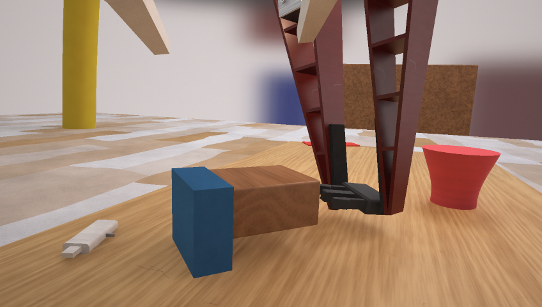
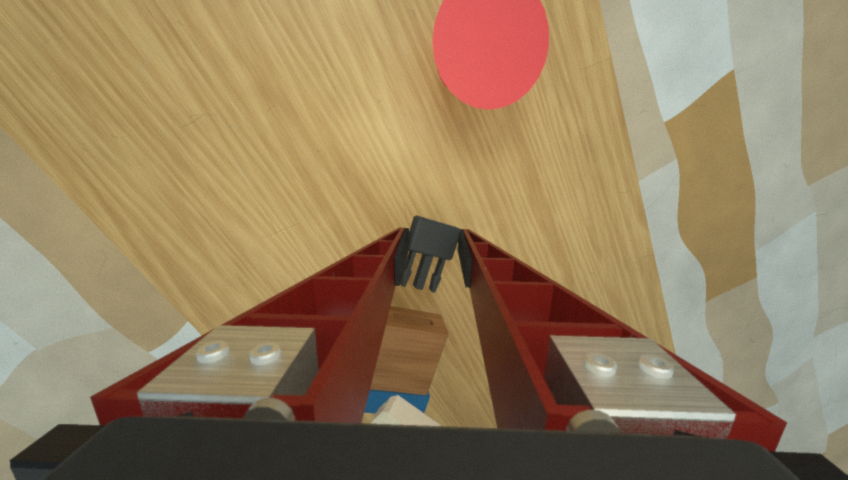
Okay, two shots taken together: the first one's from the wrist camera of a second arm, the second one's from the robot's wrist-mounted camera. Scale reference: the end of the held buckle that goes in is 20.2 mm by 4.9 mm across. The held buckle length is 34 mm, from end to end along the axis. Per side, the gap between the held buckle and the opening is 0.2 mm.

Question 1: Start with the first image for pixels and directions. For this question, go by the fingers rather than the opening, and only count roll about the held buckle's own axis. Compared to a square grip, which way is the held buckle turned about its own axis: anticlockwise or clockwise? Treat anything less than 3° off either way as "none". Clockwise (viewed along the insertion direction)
Anticlockwise
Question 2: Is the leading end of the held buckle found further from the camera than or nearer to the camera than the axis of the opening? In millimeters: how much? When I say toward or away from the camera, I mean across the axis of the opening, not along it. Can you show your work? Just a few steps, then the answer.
The first image: tip at (322, 195), opening at (296, 192)
The second image: tip at (417, 287), opening at (413, 319)
Let g be the gap along the axis, d the offset away from the first image's camera, and s the offset downward in the first image
s ≈ 2.7 mm
In the first image it looks 11.9 mm out along the axis: 0.86 g - 0.51 d + 0.01 s = 11.9
In the second image it looks -2.7 mm across the axis (right is positive): -1.0 d + 0.04 s = -2.7
Solving: g = 15.5 mm, d = 2.8 mm
=> Further, 2.8 mm
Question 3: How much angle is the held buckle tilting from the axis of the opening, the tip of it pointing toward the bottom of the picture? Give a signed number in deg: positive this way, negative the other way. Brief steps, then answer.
Tip at (322, 195)
30 mm back along its center line: (371, 198)
If it were straight, that would be at (370, 189)
The difference has a component of 8.8 px toward the bottom of the picture
At about 1.98 px/mm, that's 8.8 / 1.98 = 4.4 mm
Its rear end leans asin(4.4 / 30) = 8° that way, so its tip points toward the top of the picture
=> -8
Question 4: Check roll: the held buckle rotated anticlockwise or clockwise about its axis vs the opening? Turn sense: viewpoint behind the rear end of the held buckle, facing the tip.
Anticlockwise
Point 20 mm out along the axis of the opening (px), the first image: (333, 188)
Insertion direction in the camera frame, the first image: [-0.89, 0.04, -0.46]
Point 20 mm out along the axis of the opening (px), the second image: (424, 283)
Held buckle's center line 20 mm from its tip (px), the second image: (429, 249)
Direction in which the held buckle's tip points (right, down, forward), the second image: [-0.30, 0.94, 0.13]
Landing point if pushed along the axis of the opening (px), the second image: (409, 314)
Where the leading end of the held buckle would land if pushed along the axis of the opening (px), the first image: (294, 198)
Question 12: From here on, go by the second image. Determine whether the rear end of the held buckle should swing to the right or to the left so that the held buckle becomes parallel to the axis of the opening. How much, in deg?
Left, 1°
